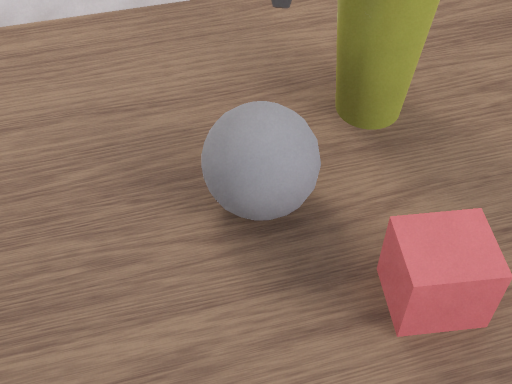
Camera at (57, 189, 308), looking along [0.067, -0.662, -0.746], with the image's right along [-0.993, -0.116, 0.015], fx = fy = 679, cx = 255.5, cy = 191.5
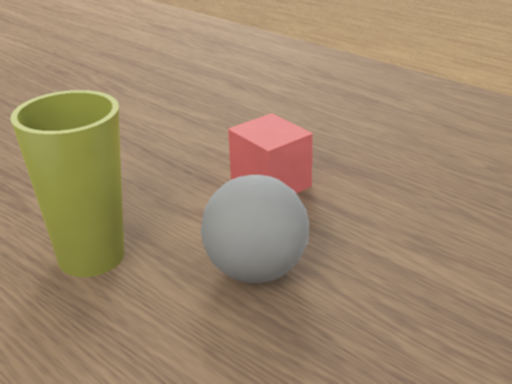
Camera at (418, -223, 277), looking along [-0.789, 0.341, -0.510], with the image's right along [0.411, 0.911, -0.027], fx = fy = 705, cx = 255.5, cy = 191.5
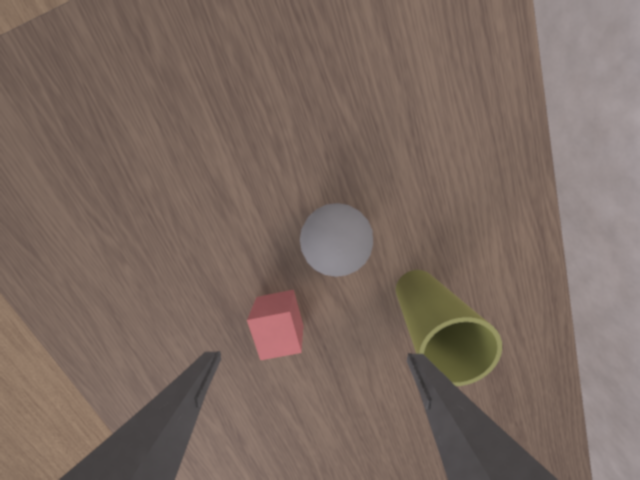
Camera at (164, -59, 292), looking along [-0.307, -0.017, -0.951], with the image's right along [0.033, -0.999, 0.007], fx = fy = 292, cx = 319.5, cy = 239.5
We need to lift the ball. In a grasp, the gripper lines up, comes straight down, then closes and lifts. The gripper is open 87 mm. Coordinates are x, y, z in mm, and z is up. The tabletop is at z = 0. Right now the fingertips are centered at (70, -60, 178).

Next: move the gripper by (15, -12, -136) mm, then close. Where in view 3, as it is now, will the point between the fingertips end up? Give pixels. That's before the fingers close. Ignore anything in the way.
(329, 238)

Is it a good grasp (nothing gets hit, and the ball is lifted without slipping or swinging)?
Yes
